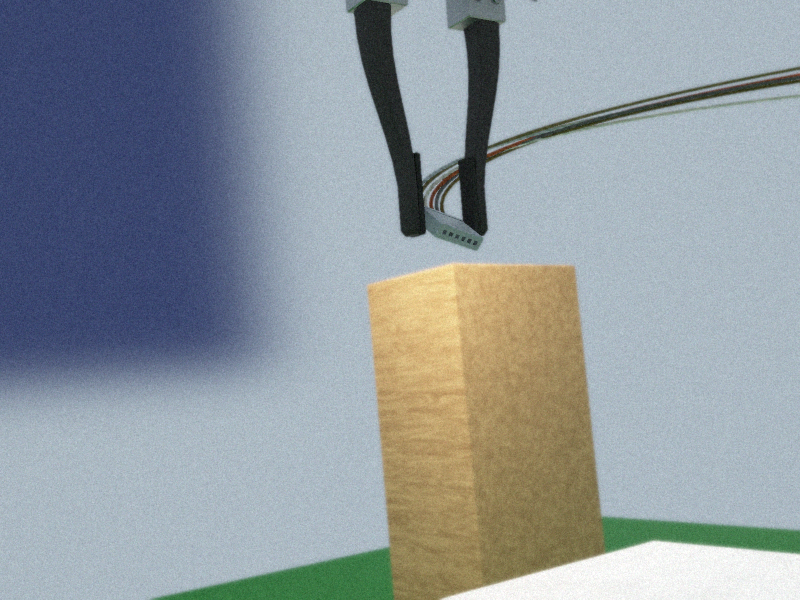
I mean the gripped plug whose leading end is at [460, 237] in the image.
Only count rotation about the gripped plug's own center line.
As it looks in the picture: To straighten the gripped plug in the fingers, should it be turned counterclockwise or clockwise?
counterclockwise
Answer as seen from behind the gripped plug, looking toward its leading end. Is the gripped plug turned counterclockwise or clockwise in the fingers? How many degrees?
counterclockwise, 15°
